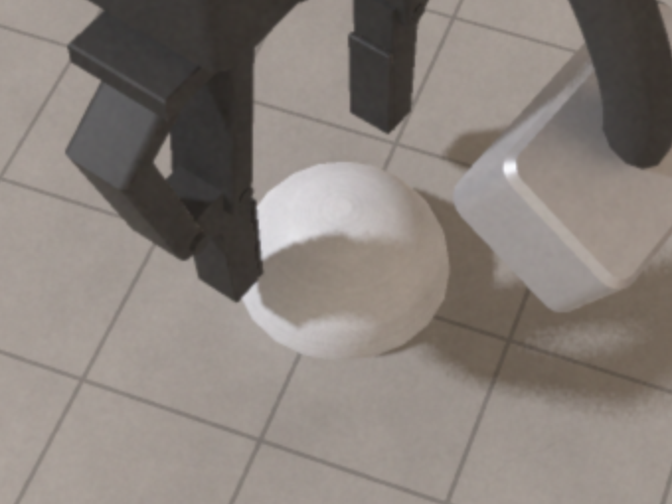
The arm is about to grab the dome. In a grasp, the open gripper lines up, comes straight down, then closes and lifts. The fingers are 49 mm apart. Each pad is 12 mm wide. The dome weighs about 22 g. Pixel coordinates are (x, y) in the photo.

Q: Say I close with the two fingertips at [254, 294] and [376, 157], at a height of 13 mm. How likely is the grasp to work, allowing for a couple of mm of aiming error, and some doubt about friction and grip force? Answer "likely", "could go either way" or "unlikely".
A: could go either way
